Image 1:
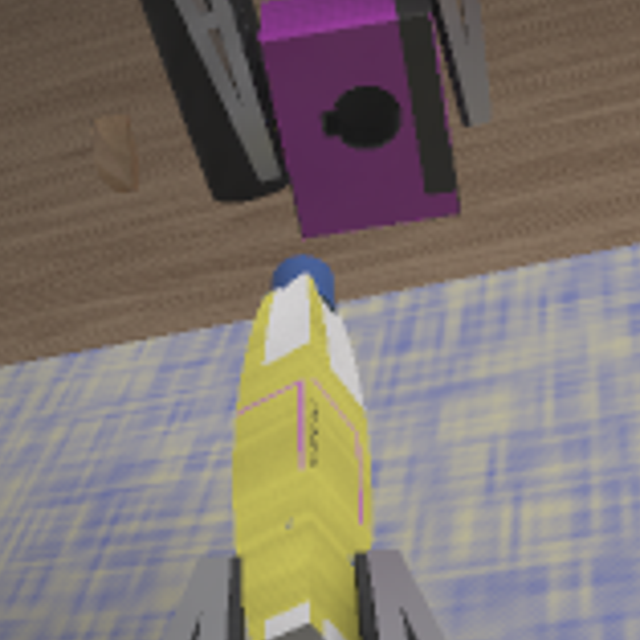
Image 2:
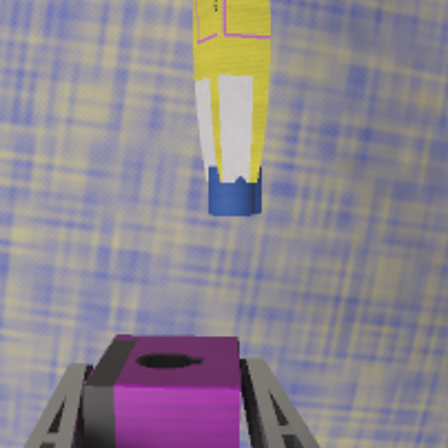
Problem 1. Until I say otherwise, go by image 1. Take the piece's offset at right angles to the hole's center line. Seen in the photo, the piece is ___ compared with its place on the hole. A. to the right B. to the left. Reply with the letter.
B

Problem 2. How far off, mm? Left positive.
11 mm

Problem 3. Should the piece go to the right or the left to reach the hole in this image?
The right

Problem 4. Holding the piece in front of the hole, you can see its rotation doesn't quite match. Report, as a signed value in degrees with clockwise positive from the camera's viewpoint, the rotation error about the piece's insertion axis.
-23 degrees

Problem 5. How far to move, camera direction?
12 mm toward the camera.

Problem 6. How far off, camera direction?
12 mm too far from the camera.
